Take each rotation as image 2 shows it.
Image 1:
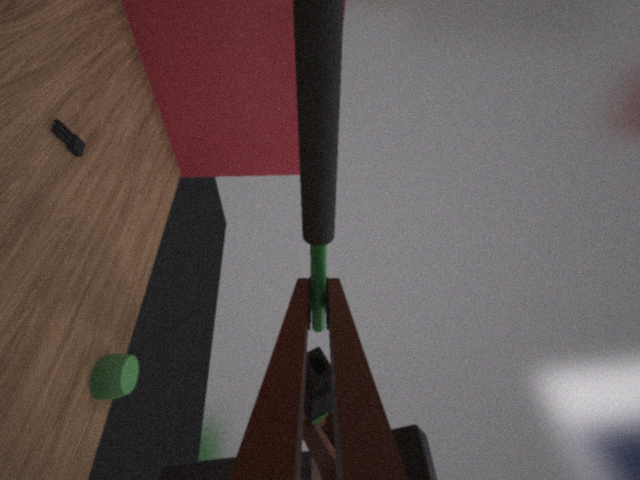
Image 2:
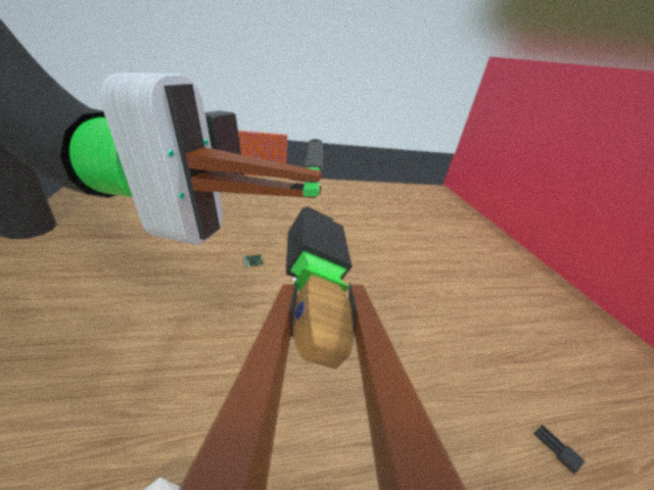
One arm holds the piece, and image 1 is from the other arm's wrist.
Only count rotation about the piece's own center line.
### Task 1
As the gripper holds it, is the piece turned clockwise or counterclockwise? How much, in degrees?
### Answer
Clockwise, 30°
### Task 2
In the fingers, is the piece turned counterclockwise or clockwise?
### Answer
Clockwise
